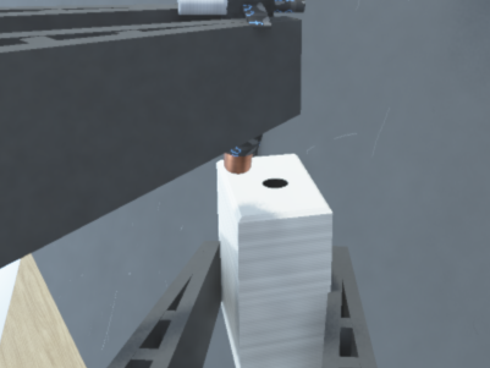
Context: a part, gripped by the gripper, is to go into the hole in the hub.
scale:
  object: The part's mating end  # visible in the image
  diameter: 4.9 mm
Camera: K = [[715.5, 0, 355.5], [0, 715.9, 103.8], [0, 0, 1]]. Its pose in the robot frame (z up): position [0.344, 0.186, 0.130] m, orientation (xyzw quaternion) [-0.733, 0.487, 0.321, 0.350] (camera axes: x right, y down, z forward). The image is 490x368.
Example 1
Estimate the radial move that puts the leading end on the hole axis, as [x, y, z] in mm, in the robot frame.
[3.8, 9.9, -10.8]
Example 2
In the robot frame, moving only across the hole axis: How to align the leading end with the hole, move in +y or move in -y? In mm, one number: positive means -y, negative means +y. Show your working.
Move right ≈ 6.9 mm, along [0.31, -0.37, -0.88]
Move away from the camera ≈ 13.5 mm, along [0.12, 0.93, -0.35]
y: 6.9 × -0.37 + 13.5 × 0.93 = 10.0 mm
=> -10.0
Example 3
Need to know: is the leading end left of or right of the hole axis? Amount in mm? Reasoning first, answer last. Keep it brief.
Leading end at (237, 166), hole at (275, 183)
Gap along the axis ≈ 9.4 mm
Pushed straight in, it lands at (238, 214)
Its miss has a component of 37.0 px left
Scale that way ≈ 5.32 px/mm
Offset = 37.0 / 5.32 = 7.0 mm
=> Left, 7.0 mm
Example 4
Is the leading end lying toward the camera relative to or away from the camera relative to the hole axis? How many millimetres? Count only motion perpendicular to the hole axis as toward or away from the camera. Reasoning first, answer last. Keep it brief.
Leading end at (237, 166), hole at (275, 183)
Gap along the axis ≈ 9.4 mm
Pushed straight in, it lands at (238, 214)
Its miss has a component of 30.5 px toward the camera
Scale that way ≈ 2.26 px/mm
Offset = 30.5 / 2.26 = 13.5 mm
=> Toward, 13.5 mm
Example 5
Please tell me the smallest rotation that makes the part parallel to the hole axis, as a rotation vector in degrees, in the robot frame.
[-5, 2, 15]
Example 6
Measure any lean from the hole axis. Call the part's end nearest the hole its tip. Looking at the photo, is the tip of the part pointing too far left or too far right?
It's pointing too far left.
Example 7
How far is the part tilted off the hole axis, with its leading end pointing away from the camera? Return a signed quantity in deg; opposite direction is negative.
16
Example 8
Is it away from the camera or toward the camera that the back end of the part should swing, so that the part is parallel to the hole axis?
Away
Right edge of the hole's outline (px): (288, 182)
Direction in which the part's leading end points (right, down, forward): [-0.14, 0.83, 0.53]
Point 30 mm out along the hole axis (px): (275, 35)
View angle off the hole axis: 66°
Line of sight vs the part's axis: 52°
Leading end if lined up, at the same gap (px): (275, 138)
